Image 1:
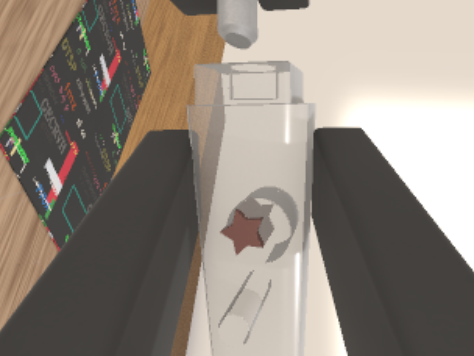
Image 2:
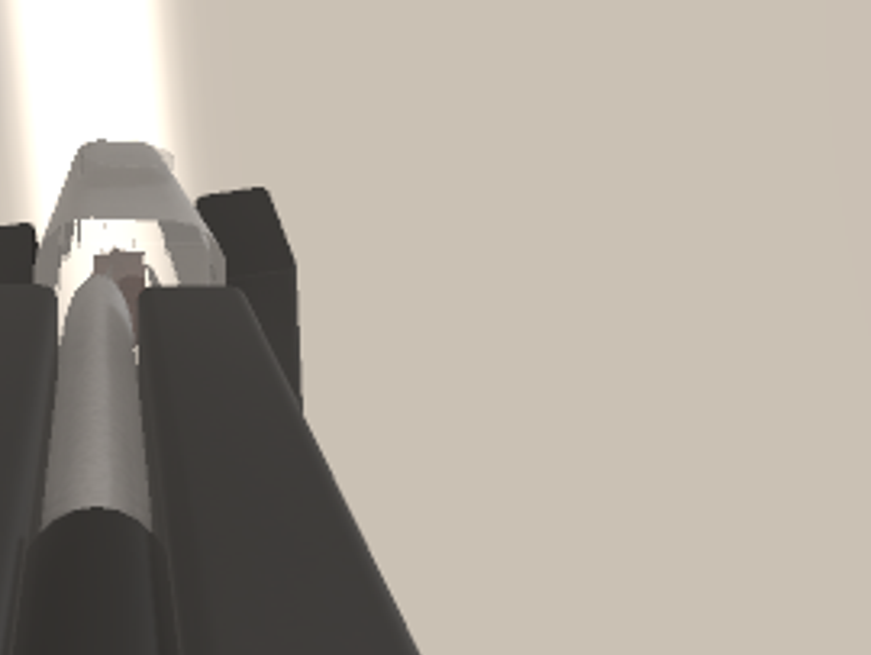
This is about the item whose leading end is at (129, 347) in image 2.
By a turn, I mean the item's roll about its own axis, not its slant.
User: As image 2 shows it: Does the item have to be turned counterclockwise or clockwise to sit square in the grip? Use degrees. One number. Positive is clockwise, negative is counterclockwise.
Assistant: -11
